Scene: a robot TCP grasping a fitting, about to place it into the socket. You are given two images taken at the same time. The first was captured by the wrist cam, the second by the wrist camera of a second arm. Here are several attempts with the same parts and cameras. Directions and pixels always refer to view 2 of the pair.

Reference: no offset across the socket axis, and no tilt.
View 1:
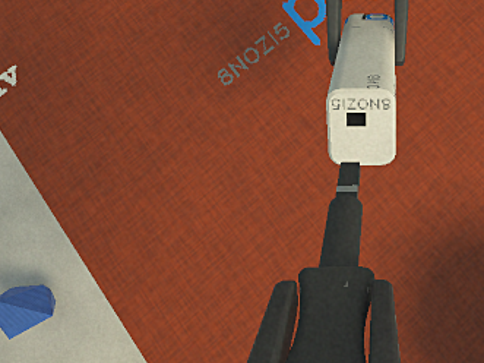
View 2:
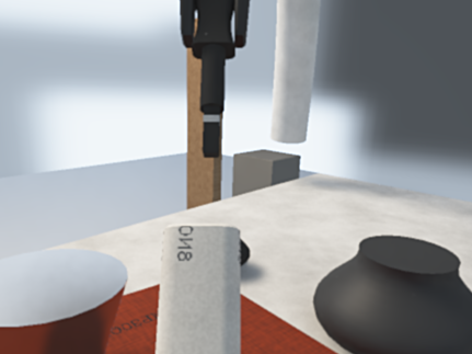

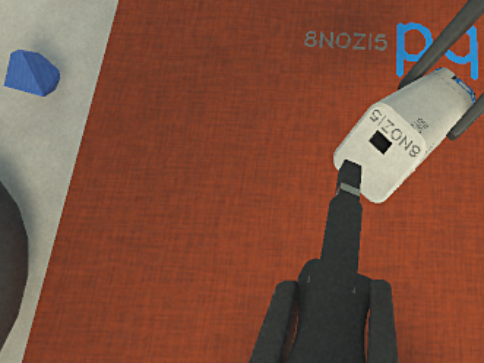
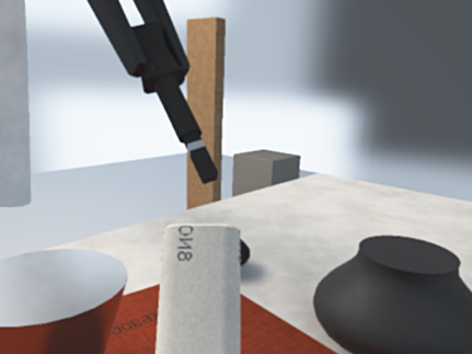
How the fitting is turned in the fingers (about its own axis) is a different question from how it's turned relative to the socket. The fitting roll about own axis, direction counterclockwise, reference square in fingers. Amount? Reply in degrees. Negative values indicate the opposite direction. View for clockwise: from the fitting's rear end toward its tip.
-27

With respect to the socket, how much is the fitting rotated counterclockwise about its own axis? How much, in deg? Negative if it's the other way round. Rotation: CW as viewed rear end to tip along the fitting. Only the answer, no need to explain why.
9

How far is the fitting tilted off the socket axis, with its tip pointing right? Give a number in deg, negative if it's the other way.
25
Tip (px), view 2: [211, 179]
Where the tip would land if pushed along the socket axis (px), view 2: [209, 235]
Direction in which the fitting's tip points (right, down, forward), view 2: [0.42, 0.86, -0.29]
